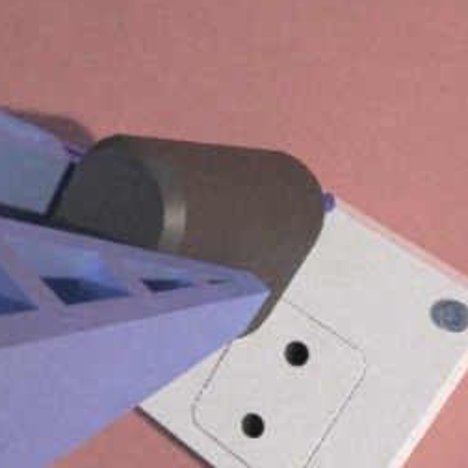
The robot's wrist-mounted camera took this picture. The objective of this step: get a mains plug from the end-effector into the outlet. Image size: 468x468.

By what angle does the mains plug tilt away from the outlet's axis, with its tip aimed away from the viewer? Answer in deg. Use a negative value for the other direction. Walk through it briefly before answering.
If it were straight, the mains plug would be seen about 19° from end-on
It's seen about 28° from end-on
Its back end leans 28 - 19 = 9° away from the viewer, so its tip points toward the viewer
Final answer: -9

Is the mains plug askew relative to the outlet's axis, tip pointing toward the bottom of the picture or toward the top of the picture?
up

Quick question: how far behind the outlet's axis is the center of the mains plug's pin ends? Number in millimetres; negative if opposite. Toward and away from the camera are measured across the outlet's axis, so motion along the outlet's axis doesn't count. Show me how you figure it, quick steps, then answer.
Tip at (301, 241), outlet at (274, 390)
Gap along the axis ≈ 8.0 mm
Pushed straight in, it lands at (314, 243)
Its miss has a component of 60.9 px toward the viewer
Scale that way ≈ 4.42 px/mm
Offset = 60.9 / 4.42 = 13.8 mm
Final answer: -13.8

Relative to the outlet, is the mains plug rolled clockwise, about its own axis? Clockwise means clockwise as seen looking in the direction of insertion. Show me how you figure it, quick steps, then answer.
Across its tip, its midline runs from (273, 286) to (332, 194)
Matched to the outlet, that would run from (276, 289) to (328, 191)
So it's rolled about 5° clockwise
Final answer: yes
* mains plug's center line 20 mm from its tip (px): (250, 246)
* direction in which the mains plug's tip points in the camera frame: [0.55, -0.07, 0.83]
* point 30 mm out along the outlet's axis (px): (215, 411)
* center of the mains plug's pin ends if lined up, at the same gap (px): (260, 395)
